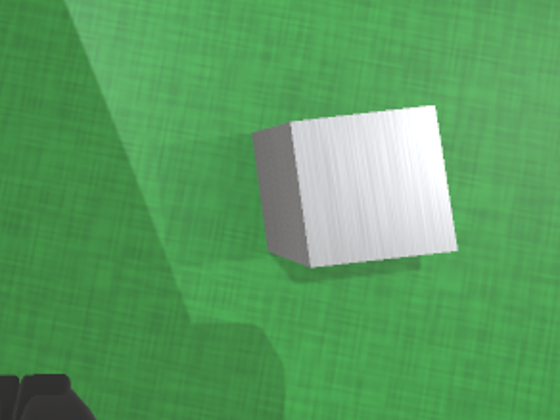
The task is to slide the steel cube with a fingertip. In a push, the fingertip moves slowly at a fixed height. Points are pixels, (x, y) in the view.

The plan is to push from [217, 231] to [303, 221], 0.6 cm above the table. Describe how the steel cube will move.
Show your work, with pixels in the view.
In the view, it goes mostly right.
The center of mass is at [343, 185]. Projected to the push's height, it's at [325, 184].
The push's line passes below the center of mass.
Pushing right, below the center of mass, turns it counterclockwise.
Answer: It slides, and turns counterclockwise by about 30° (seen from above).
